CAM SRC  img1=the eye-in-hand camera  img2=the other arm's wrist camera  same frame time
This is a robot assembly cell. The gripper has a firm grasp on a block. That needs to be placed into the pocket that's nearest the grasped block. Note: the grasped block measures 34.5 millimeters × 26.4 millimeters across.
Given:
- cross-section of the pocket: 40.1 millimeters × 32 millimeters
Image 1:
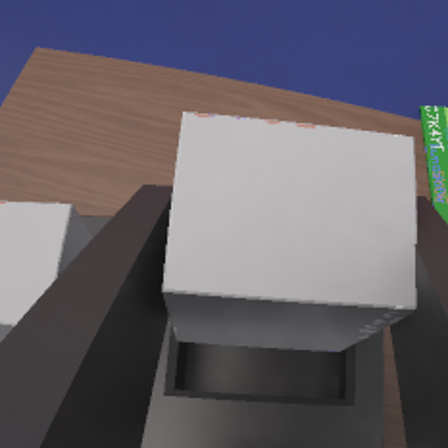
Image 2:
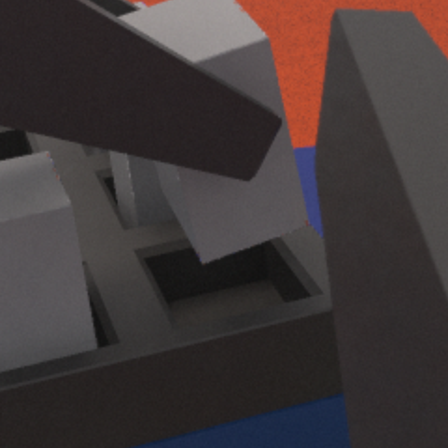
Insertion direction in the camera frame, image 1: [-0.04, 0.42, 0.91]
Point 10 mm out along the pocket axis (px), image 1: [262, 314]
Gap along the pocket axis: 15.5 mm
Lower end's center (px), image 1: [261, 286]
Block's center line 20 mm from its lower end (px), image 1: [272, 262]
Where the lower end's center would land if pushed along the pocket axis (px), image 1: [262, 309]
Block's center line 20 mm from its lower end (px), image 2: [216, 139]
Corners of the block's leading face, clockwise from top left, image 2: [163, 193], [261, 158], [309, 226], [202, 265]
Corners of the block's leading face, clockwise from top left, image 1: [187, 222], [341, 235], [338, 352], [176, 341]
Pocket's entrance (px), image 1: [263, 327]
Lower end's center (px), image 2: [233, 208]
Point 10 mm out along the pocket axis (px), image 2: [218, 233]
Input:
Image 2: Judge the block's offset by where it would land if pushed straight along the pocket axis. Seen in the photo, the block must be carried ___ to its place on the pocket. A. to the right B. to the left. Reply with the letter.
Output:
B
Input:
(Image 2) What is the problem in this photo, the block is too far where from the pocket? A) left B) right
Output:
B
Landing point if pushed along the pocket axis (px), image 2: [240, 265]
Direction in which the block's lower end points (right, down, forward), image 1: [-0.16, 0.29, 0.94]
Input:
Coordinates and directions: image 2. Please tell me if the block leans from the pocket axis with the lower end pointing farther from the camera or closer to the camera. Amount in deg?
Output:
9 degrees farther
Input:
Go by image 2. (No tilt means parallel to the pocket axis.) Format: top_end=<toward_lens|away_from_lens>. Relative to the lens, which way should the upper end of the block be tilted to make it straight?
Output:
top_end=away_from_lens
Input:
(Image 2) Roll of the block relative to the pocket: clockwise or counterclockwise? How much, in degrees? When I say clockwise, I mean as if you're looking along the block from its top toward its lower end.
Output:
1 degree counterclockwise
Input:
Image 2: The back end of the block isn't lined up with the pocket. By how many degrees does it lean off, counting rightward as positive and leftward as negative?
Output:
-6°
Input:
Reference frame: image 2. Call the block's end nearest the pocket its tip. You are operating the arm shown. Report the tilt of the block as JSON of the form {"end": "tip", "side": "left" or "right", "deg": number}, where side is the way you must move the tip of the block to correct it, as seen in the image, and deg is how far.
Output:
{"end": "tip", "side": "left", "deg": 6}
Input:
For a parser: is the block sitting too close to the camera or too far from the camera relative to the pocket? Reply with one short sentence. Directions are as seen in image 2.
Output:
It is too far from the camera.
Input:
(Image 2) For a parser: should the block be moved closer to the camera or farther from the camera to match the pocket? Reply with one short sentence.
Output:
It should be moved closer to the camera.
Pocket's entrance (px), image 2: [223, 270]
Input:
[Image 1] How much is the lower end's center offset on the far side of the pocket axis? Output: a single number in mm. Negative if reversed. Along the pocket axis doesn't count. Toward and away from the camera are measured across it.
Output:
+4.5
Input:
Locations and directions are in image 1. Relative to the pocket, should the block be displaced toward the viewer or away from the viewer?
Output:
Toward the viewer
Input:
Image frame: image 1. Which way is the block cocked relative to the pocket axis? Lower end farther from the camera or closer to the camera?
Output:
Farther
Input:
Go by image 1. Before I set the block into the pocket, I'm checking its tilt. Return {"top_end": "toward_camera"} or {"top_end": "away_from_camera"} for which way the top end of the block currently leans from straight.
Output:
{"top_end": "toward_camera"}
